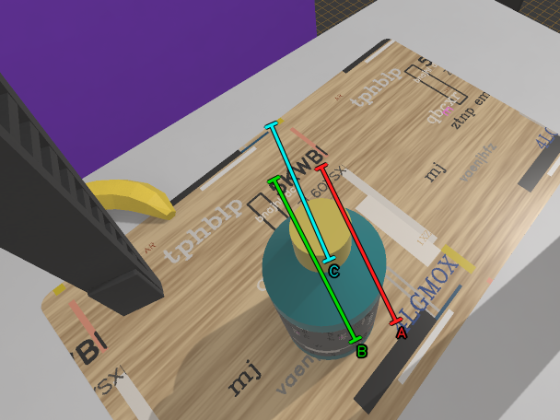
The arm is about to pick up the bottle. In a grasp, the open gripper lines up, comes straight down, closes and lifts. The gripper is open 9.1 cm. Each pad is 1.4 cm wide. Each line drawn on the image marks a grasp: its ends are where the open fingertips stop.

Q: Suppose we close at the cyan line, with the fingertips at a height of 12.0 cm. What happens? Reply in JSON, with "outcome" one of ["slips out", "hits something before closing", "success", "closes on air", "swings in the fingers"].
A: {"outcome": "hits something before closing"}
